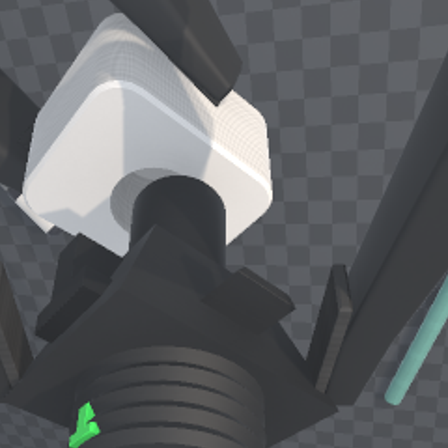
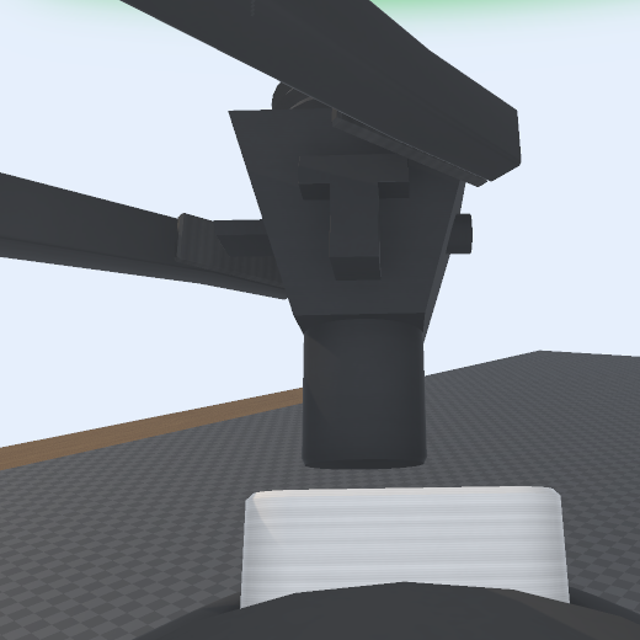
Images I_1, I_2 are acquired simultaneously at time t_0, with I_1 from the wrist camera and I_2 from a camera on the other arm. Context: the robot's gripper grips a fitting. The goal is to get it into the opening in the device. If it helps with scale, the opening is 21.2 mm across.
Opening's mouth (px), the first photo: [156, 206]
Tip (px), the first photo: [179, 212]
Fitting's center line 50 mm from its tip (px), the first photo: [169, 401]
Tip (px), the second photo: [364, 464]
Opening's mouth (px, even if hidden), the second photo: [403, 502]
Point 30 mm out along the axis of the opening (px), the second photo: [400, 322]
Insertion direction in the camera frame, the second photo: [0.01, 0.95, -0.31]
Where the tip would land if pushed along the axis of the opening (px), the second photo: [364, 503]
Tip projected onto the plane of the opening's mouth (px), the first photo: [179, 193]

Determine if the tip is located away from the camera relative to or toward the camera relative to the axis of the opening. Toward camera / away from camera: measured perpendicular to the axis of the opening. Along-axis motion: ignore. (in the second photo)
Away

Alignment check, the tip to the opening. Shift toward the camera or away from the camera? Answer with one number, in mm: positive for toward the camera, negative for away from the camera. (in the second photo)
2

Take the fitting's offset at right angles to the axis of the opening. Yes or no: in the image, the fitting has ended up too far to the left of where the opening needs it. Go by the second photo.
Yes

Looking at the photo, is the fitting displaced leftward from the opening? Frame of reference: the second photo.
Yes

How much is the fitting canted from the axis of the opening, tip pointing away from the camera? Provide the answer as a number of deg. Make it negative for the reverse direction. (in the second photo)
2

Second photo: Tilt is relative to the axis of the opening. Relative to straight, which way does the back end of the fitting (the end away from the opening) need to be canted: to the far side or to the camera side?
Far side

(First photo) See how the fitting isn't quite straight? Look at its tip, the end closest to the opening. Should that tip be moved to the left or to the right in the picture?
Left

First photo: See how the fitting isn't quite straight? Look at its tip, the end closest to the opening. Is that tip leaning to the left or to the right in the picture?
Right
